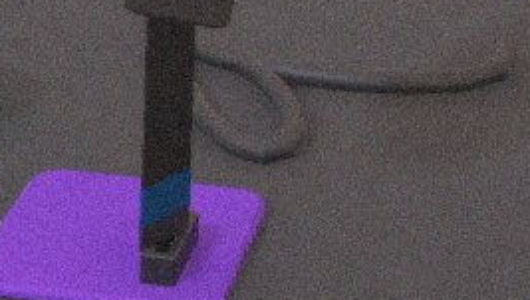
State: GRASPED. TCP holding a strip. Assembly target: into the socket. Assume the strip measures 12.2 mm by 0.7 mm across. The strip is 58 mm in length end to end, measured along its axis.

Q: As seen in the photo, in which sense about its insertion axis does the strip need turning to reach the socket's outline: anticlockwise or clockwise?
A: anticlockwise

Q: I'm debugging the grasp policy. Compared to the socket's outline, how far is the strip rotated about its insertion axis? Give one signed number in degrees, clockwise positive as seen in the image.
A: 22.6°

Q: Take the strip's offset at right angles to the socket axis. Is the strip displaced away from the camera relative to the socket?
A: No

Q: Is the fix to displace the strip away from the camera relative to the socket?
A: Yes

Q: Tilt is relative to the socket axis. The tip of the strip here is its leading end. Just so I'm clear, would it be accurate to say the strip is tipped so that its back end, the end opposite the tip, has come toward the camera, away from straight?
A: No

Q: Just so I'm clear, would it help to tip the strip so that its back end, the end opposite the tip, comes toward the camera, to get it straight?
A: Yes

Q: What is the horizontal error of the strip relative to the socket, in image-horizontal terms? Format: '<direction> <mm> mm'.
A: left 1 mm

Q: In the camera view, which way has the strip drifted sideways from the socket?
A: To the left

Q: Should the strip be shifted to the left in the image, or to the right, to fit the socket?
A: It should be shifted to the right.
